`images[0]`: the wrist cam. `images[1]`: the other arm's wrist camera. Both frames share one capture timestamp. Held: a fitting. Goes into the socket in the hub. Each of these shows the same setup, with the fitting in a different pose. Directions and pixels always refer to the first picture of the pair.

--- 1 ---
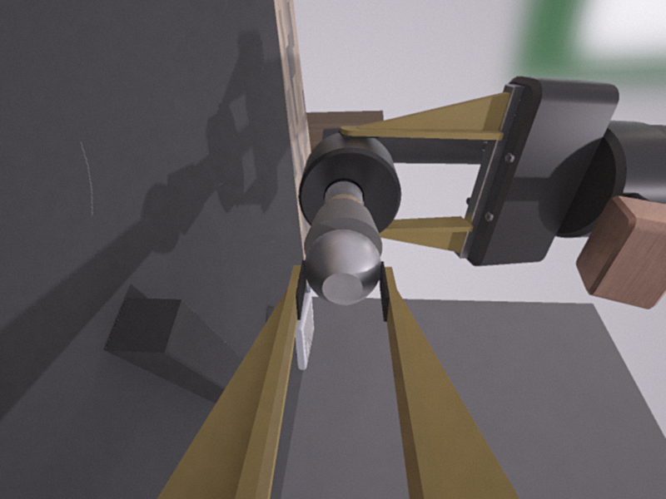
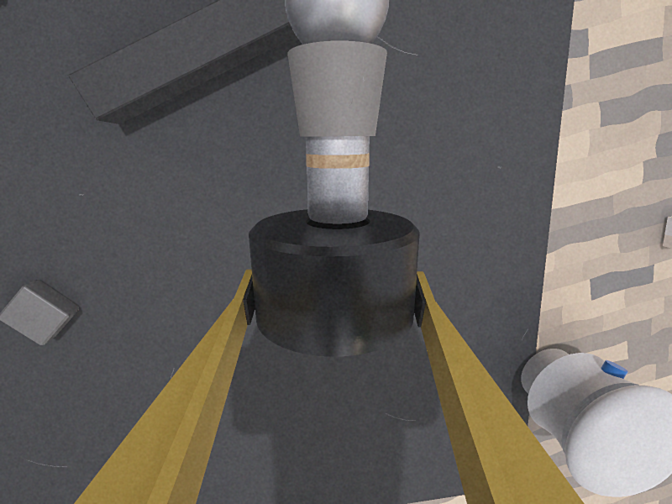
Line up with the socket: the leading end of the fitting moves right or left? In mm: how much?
0.0 mm
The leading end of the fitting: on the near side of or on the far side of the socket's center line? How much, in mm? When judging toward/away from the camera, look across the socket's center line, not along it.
0.0 mm
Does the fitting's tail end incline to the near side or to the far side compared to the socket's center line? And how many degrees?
0.0°
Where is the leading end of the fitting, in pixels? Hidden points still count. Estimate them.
x=343, y=198
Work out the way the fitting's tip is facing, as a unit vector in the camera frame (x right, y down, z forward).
[0.03, -0.54, 0.84]
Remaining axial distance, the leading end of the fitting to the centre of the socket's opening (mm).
1.2 mm

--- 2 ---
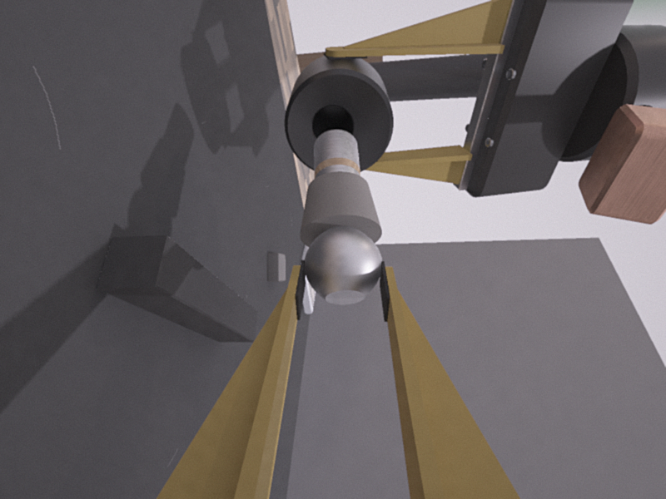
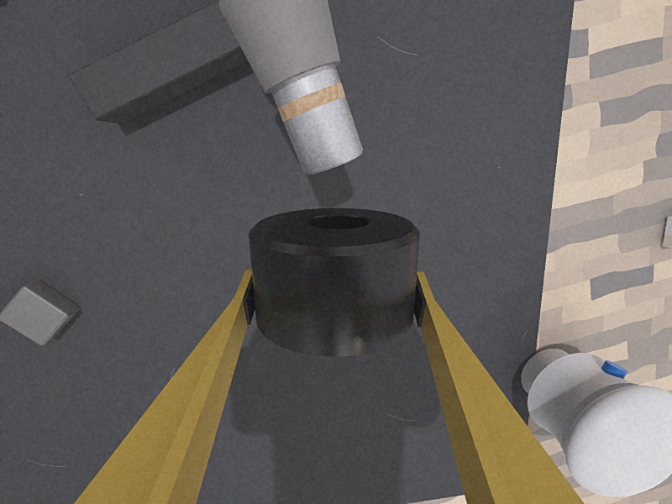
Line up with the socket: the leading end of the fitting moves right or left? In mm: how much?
1.4 mm left
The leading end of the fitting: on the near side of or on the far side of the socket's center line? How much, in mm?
1.1 mm to the far side
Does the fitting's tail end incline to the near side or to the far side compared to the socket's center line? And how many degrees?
20.0° to the far side
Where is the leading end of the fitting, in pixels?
x=335, y=145
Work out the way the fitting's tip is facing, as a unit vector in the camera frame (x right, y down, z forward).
[-0.04, -0.87, 0.49]
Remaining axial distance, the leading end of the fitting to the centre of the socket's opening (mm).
16.9 mm

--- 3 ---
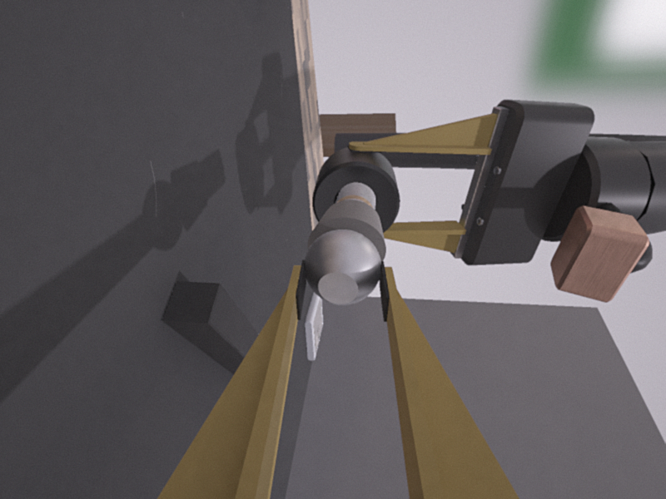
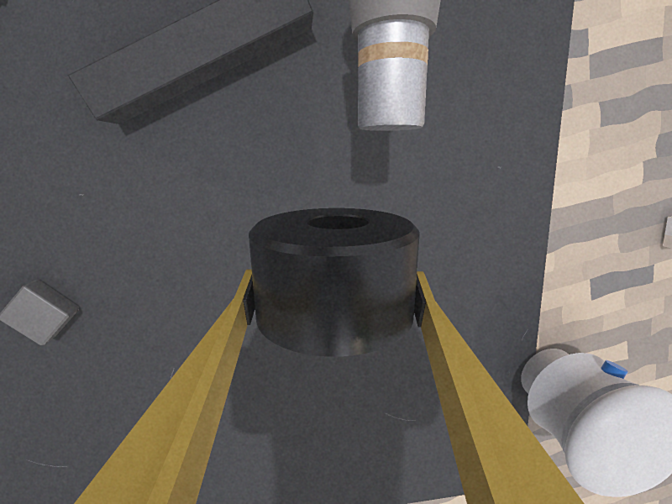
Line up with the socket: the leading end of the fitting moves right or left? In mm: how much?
2.8 mm left
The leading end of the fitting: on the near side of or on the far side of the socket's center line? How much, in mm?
14.1 mm to the near side
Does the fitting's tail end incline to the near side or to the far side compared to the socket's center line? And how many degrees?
0.2° to the near side
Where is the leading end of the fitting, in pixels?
x=356, y=199
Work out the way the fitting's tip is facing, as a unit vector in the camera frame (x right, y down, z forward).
[0.14, -0.53, 0.83]
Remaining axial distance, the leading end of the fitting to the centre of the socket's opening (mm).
26.0 mm

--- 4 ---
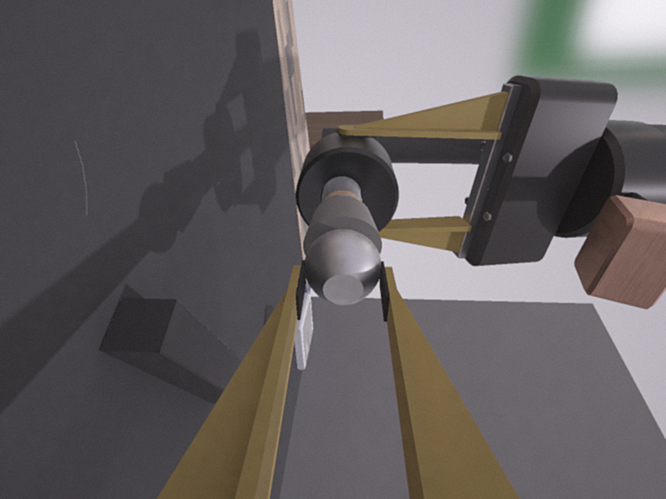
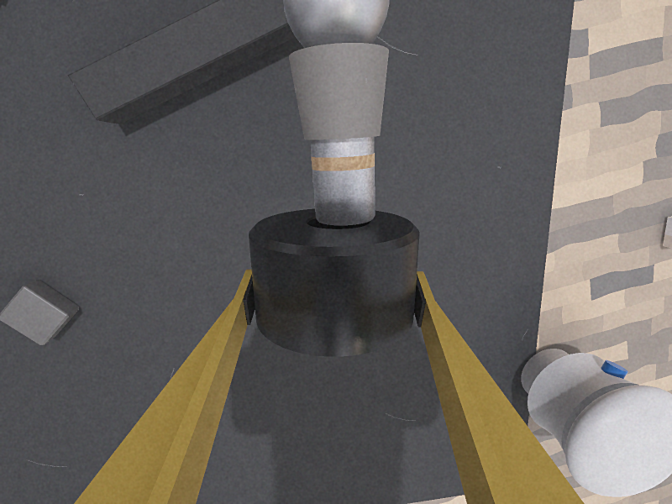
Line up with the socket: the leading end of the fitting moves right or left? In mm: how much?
0.1 mm left
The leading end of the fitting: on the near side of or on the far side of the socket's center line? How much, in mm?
2.2 mm to the near side
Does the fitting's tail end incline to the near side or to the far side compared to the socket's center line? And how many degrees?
2.6° to the far side
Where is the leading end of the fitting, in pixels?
x=341, y=193
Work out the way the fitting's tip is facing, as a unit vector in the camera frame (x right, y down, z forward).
[0.01, -0.58, 0.81]
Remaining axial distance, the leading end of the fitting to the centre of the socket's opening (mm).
0.9 mm

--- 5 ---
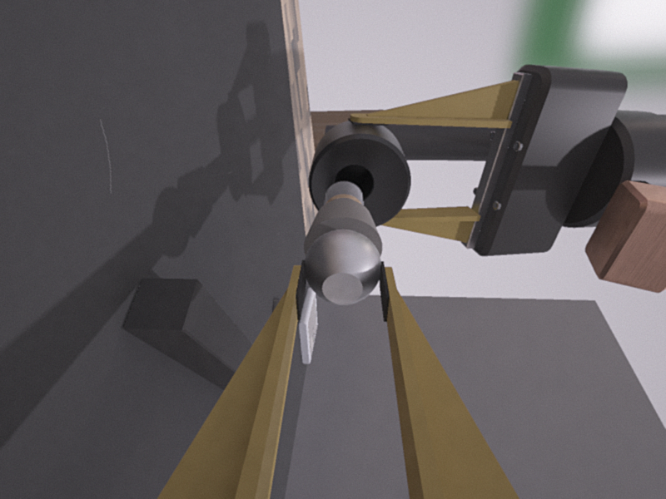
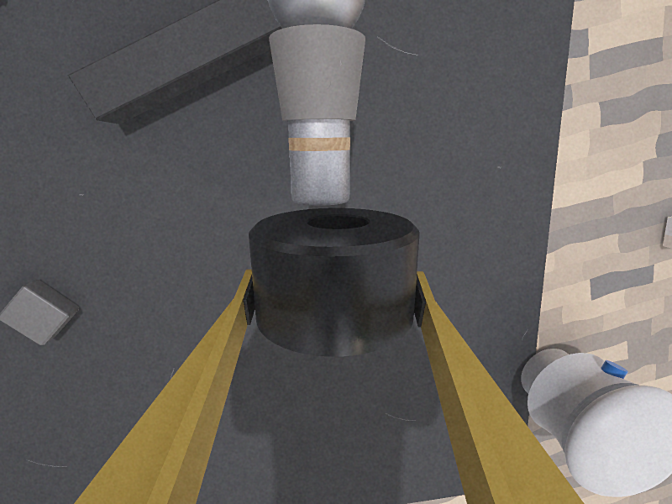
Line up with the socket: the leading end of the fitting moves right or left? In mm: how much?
4.8 mm right
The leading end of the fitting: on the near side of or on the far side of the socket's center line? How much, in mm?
4.7 mm to the far side
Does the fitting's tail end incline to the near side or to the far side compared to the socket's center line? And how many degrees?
0.0°
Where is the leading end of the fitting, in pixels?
x=343, y=198
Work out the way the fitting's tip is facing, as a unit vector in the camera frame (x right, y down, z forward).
[0.03, -0.54, 0.84]
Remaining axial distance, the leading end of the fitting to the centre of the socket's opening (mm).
5.4 mm
